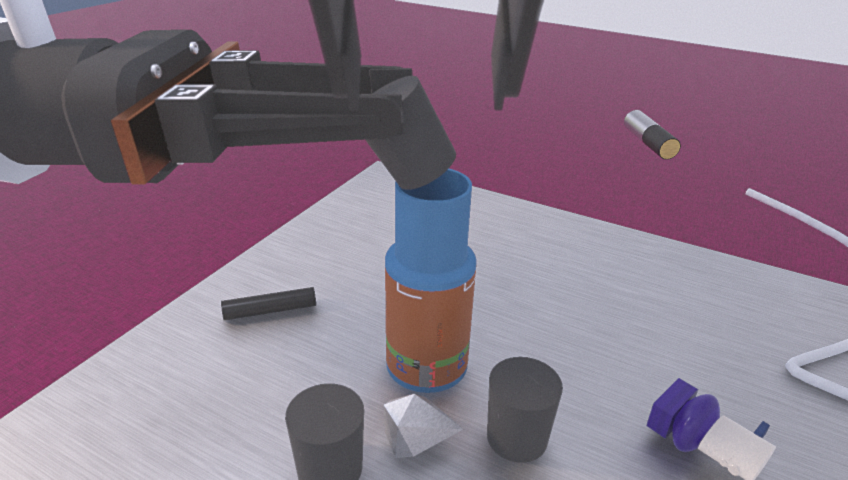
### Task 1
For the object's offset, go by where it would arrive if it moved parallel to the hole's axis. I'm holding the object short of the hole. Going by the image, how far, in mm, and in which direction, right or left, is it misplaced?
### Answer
3.1 mm, left
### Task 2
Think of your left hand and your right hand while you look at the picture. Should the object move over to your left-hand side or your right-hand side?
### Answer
It should move over to the right-hand side.
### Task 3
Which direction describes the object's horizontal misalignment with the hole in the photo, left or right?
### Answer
Left
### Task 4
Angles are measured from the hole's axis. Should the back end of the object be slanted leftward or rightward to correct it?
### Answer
It should be slanted rightward.
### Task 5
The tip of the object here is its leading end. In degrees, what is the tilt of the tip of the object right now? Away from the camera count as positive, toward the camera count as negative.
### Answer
+2.2°
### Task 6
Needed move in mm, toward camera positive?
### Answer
-2.1 mm
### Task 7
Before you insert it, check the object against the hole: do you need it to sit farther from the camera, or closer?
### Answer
Farther
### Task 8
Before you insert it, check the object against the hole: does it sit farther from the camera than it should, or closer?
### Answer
Closer
